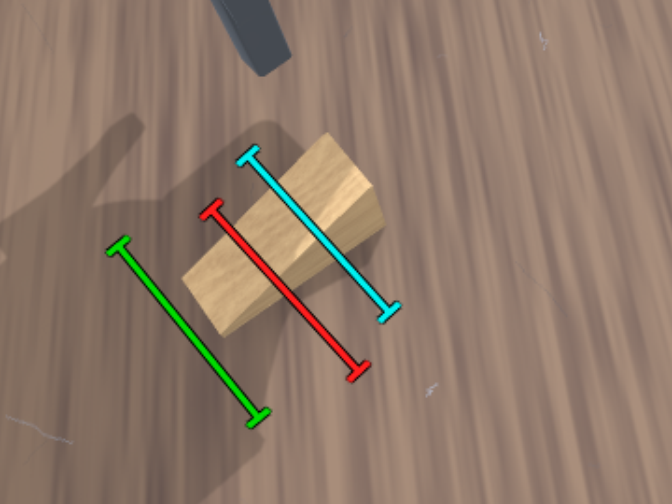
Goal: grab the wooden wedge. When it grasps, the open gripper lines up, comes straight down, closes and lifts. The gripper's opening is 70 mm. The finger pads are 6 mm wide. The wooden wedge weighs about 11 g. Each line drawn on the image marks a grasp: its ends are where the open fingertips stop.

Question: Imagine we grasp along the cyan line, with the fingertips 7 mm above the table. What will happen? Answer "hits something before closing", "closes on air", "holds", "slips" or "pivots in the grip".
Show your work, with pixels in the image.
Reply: Open fingertips: (247, 155) and (389, 312)
Way in: clear.
The fingers overlap it by 12 mm from their tips.
Width at the pads: 22 mm
Once gripped, the pads press on it head-on.
Weight: about 11 g
Center of mass: (301, 226), 3 mm horizontally from the middle of where it's gripped
The pads can hold that.
Answer: holds
